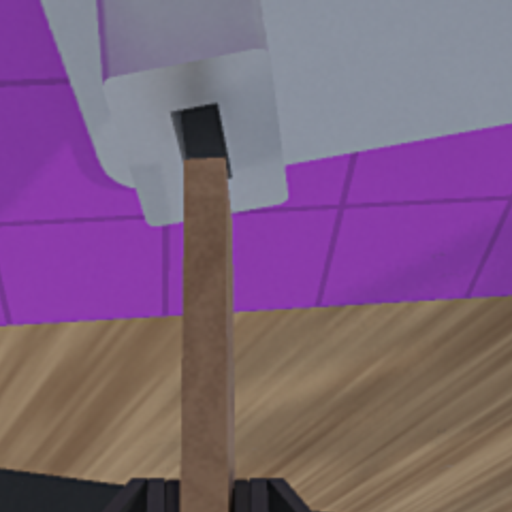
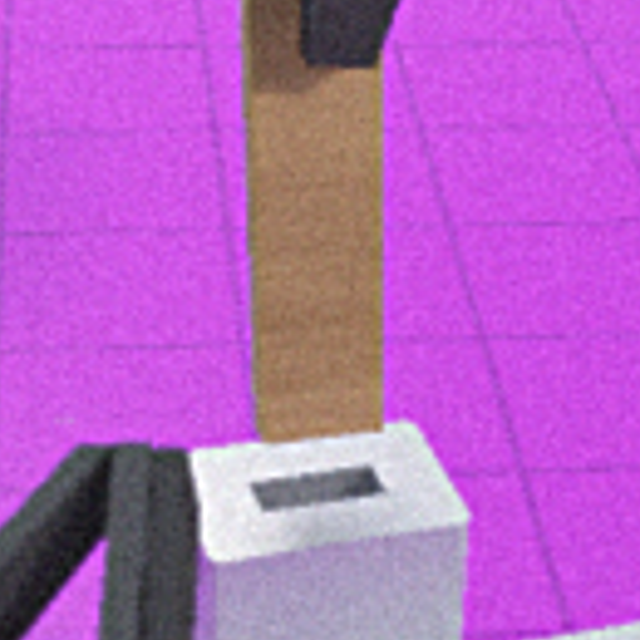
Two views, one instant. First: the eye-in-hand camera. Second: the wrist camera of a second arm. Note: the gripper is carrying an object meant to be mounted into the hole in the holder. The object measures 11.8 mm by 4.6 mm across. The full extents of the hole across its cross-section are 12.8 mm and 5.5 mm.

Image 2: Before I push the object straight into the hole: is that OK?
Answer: Not yet. Tilt the object's rear end 2° right and 5° toward the camera, pivoting on its tip. Roll it 4° counterclockwise, as seen from its rear end. Then slide it straight in.
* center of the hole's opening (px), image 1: (202, 146)
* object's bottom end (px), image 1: (209, 193)
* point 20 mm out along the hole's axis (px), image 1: (219, 287)
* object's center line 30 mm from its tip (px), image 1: (209, 426)
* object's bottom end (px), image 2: (319, 428)
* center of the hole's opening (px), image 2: (317, 488)
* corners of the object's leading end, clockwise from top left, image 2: (253, 424), (373, 410), (385, 431), (263, 446)
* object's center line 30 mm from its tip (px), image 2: (313, 129)
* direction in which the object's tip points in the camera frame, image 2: [-0.01, 0.87, 0.49]
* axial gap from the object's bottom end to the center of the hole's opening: 7.0 mm
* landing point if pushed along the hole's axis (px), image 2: (317, 488)
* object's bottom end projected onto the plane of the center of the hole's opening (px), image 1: (203, 146)
